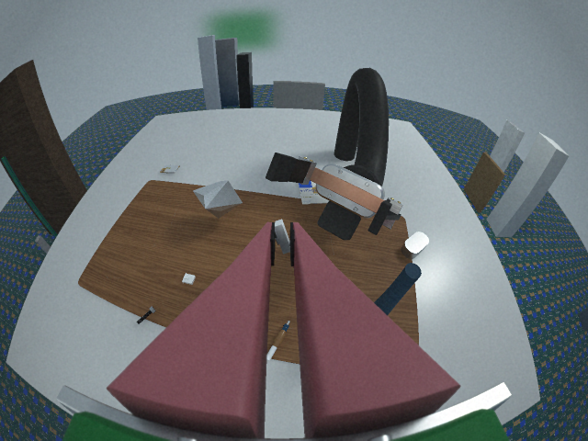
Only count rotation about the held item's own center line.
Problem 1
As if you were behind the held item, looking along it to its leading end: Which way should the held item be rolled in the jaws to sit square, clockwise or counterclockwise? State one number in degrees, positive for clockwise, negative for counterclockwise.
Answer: 19.1

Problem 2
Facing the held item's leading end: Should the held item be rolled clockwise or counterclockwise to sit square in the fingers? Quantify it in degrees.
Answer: counterclockwise, 19.1°

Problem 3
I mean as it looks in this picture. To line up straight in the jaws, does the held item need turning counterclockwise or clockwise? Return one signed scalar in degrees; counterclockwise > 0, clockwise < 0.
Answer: -19.1
